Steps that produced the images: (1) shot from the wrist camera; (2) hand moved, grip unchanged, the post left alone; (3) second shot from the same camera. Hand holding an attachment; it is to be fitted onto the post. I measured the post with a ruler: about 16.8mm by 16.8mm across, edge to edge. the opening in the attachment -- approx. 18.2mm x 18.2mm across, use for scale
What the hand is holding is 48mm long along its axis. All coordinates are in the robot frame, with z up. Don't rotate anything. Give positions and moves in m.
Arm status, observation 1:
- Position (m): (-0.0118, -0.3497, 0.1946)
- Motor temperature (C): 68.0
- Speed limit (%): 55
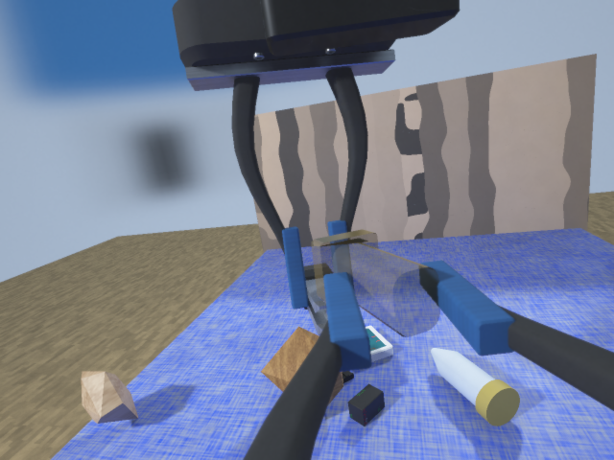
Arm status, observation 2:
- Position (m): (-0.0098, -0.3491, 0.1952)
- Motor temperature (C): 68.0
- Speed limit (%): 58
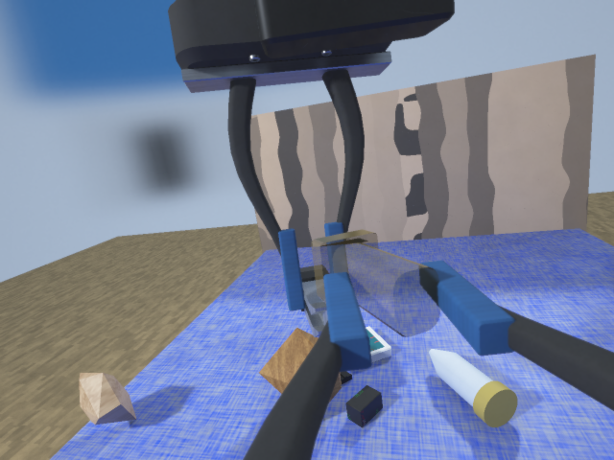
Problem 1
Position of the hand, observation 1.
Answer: (-0.0118, -0.3497, 0.1946)
